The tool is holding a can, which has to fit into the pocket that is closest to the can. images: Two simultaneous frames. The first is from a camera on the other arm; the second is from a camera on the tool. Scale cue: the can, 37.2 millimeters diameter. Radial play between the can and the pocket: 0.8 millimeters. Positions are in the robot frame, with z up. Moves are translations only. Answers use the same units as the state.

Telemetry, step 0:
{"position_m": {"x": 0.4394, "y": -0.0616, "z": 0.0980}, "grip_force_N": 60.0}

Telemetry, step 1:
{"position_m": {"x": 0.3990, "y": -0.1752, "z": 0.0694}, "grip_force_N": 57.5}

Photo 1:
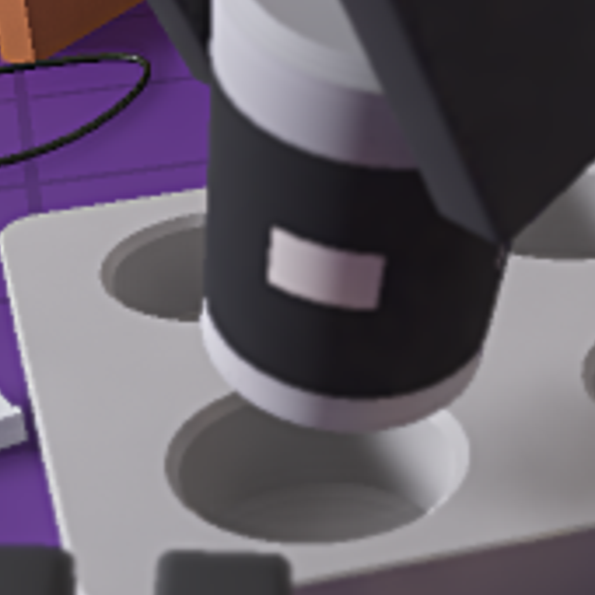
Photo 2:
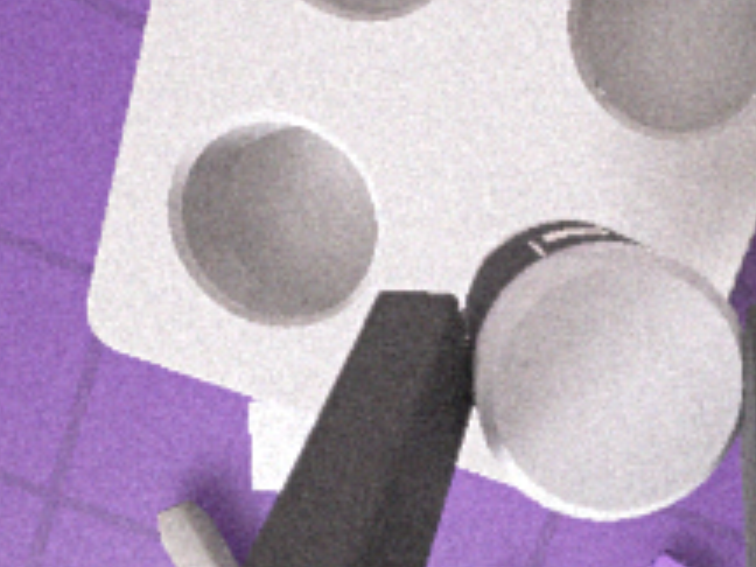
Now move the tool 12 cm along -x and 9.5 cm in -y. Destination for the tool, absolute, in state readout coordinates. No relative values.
{"x": 0.2790, "y": -0.2702, "z": 0.0694}
